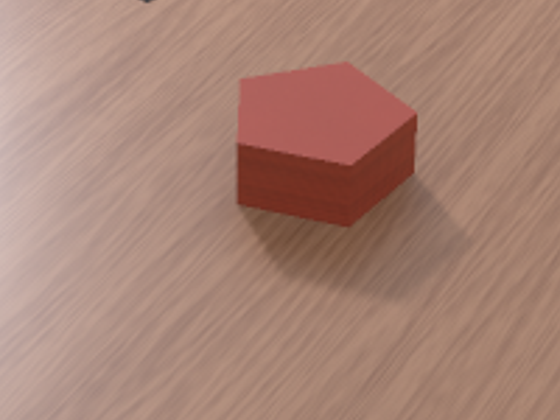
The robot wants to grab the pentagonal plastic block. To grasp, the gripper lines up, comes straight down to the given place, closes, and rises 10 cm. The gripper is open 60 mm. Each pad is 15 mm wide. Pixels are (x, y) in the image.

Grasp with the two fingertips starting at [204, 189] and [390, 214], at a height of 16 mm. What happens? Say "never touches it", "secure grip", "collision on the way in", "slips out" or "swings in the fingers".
never touches it
